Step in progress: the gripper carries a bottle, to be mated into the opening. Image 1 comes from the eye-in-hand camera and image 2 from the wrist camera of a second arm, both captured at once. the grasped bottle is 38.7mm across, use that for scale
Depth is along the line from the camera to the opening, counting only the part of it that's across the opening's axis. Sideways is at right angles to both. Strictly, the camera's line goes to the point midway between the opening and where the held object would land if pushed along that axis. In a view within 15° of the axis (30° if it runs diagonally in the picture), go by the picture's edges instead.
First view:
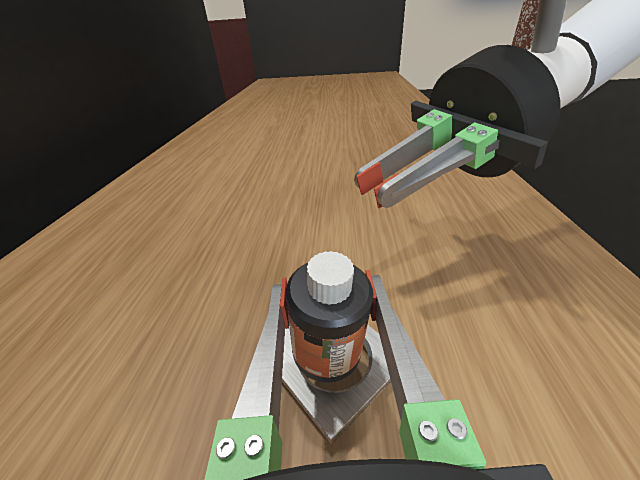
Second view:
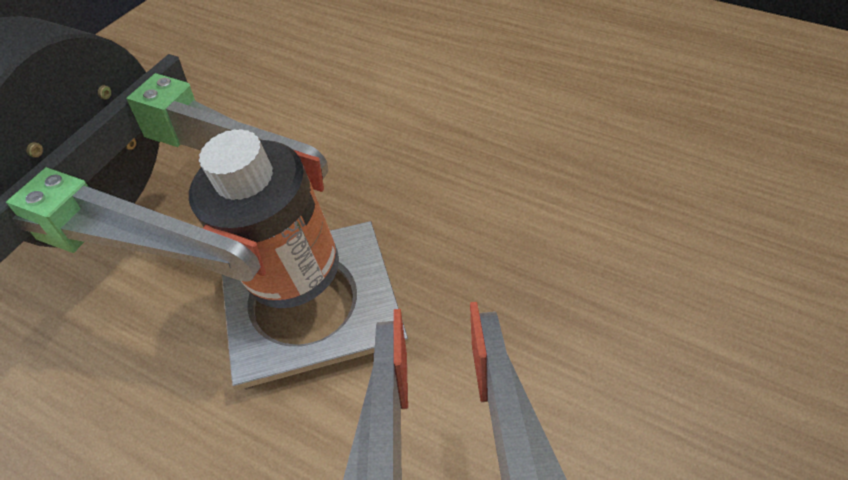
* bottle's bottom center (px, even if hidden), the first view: [326, 348]
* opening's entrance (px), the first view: [334, 354]
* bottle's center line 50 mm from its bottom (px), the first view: [329, 293]
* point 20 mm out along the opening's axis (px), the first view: [333, 334]
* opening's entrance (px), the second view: [302, 297]
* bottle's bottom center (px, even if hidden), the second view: [293, 268]
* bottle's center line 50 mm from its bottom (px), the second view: [249, 186]
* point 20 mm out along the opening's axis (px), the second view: [293, 270]
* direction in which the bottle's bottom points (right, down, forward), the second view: [0.11, 0.59, 0.80]
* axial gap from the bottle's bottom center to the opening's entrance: 12.8 mm
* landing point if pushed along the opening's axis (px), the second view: [298, 285]
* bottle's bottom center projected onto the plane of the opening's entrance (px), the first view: [327, 361]

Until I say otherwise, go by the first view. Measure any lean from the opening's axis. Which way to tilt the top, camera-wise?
Away from the camera.

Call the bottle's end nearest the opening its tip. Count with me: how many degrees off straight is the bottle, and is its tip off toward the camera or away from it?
5 degrees, away from the camera.

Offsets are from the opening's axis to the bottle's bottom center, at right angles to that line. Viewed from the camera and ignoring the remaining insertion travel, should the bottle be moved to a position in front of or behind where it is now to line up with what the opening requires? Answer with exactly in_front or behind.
behind

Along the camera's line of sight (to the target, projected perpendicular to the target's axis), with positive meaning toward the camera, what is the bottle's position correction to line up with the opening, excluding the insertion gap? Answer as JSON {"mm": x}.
{"mm": -4.3}

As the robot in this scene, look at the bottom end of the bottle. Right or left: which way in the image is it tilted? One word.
left

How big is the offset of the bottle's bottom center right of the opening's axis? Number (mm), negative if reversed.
-4.4

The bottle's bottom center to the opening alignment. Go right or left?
right

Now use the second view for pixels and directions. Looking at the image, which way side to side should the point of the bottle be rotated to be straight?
Left

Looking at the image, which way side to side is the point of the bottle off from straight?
Right
